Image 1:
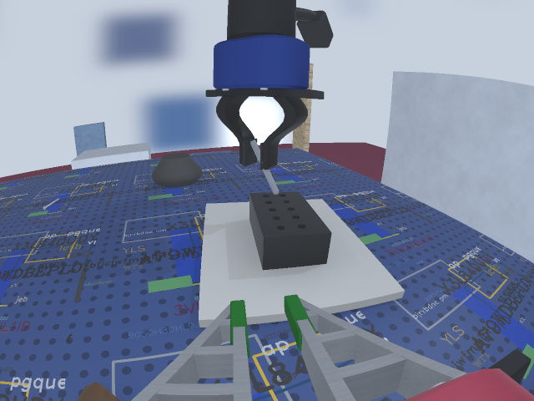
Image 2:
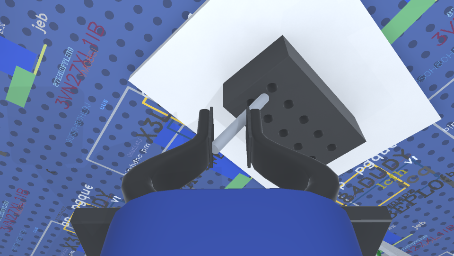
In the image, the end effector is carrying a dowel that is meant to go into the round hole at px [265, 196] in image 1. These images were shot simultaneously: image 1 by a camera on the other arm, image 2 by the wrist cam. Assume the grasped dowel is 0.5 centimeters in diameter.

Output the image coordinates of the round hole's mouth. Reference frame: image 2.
(251, 103)

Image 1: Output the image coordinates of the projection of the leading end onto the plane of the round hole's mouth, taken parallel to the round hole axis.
(277, 196)

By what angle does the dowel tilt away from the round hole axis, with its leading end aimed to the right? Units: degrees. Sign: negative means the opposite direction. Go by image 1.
27

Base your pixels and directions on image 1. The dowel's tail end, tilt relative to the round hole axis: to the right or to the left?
left

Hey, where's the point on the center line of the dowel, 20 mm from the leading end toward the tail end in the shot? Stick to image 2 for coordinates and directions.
(246, 115)

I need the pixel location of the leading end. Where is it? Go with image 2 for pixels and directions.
(266, 96)

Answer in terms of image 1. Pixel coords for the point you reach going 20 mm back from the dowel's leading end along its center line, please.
(266, 171)

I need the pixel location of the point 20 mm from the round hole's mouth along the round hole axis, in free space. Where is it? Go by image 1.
(266, 172)

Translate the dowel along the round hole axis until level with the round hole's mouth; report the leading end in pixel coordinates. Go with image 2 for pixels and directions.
(266, 94)

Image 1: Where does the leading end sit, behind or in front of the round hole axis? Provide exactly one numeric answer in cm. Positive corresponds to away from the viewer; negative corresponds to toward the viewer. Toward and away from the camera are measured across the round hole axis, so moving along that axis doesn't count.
0.07

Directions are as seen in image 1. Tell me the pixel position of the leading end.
(277, 194)

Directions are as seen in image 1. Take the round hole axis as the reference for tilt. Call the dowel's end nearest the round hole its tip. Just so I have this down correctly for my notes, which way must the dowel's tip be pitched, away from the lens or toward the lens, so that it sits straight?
Away

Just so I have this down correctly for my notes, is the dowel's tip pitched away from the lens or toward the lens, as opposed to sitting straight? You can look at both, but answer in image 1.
Toward
